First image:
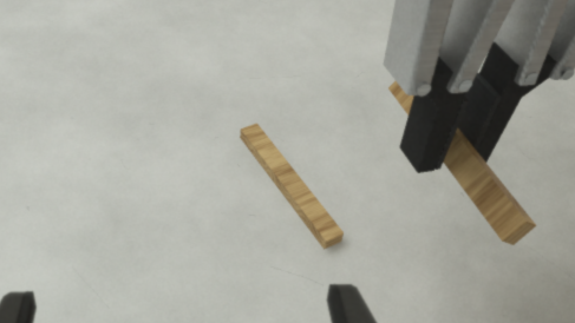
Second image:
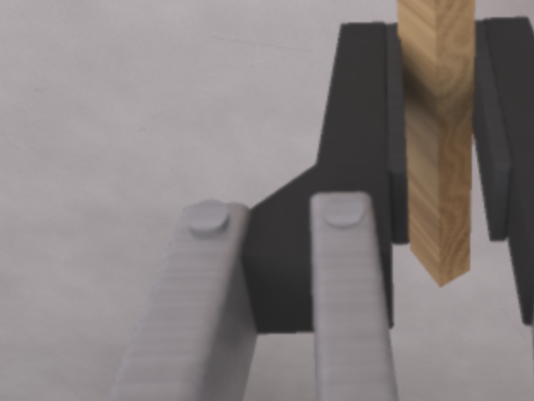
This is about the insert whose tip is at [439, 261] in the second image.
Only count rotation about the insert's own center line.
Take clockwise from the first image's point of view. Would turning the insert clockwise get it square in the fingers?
no

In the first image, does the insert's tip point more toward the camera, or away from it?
toward

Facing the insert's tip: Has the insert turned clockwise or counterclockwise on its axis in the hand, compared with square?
clockwise

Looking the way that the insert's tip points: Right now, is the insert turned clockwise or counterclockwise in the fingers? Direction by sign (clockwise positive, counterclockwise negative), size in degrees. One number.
-30.8
